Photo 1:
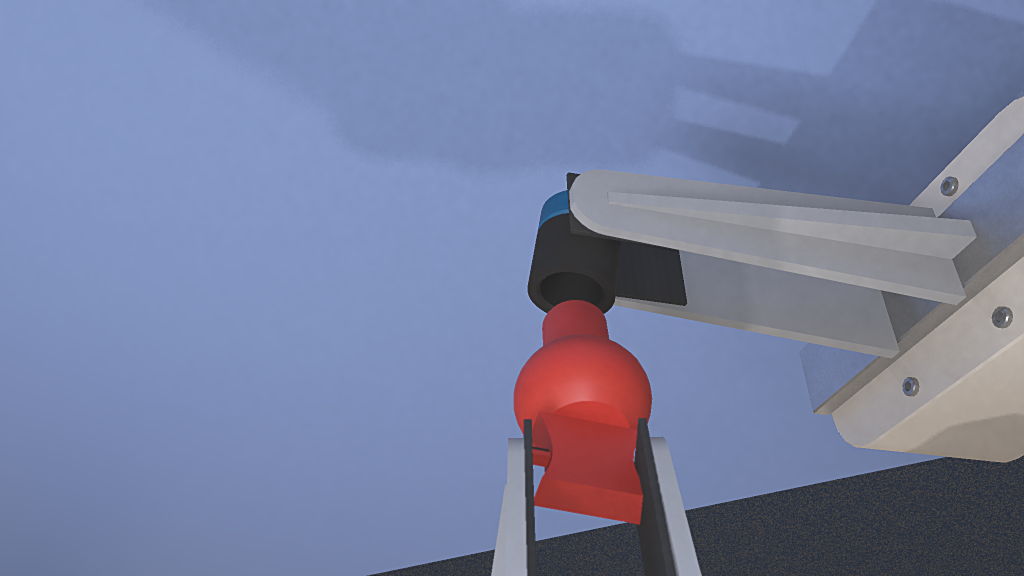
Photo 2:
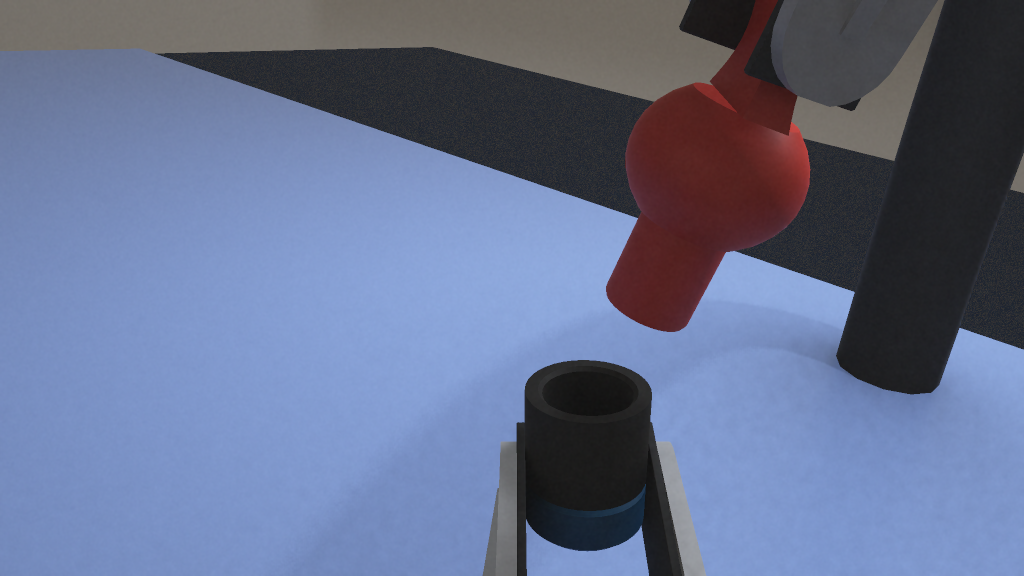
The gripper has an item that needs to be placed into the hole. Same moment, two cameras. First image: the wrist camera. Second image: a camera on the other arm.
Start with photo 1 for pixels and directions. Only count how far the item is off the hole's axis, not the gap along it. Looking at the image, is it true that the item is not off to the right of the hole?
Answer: No

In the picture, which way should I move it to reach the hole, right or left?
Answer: left

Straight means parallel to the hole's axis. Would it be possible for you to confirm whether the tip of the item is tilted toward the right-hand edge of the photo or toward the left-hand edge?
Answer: It is tilted toward the left-hand edge.

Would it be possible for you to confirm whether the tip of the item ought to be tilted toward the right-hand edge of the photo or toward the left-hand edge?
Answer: It ought to be tilted toward the right-hand edge.

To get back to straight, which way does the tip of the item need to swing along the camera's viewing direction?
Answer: Toward the camera

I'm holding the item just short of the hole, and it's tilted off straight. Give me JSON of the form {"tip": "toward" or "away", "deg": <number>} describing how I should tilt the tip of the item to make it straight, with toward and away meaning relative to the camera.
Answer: {"tip": "toward", "deg": 20}

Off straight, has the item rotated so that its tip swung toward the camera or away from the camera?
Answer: Away from the camera

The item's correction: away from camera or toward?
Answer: Away from the camera.

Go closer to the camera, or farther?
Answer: Farther.
